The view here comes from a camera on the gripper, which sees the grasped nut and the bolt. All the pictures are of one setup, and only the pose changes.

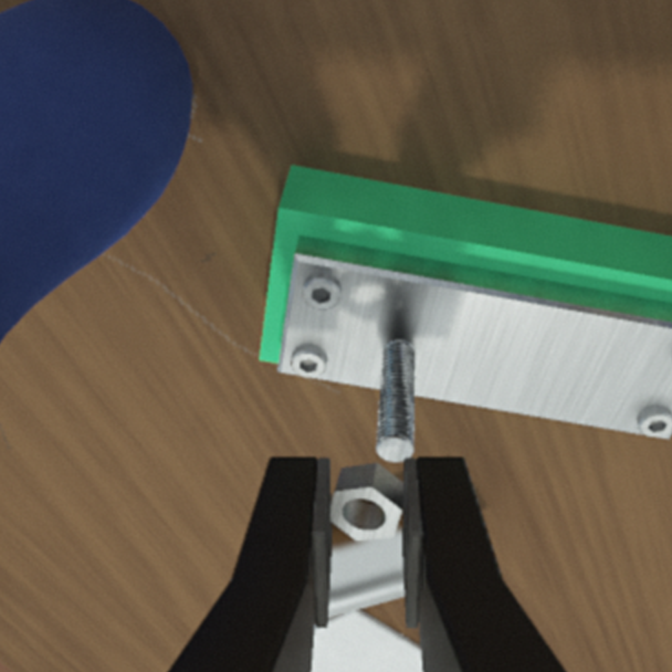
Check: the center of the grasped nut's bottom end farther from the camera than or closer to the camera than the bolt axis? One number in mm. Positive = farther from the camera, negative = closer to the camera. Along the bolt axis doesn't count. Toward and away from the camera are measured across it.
-1.6
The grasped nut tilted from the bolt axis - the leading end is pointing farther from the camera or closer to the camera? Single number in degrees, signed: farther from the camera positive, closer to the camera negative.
7
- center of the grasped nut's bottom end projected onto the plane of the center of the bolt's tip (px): (373, 442)
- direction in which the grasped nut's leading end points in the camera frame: [0.18, -0.50, 0.85]

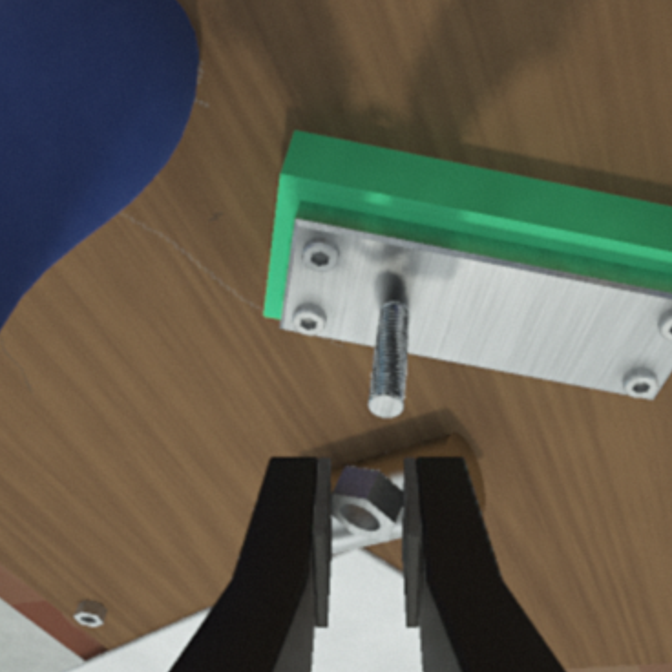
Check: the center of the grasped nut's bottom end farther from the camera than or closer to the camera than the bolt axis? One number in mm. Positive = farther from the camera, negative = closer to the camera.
-3.8
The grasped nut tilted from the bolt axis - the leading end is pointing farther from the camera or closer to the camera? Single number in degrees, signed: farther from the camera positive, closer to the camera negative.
-3
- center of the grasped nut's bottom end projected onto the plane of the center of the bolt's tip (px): (383, 391)
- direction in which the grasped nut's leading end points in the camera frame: [0.39, -0.64, 0.66]
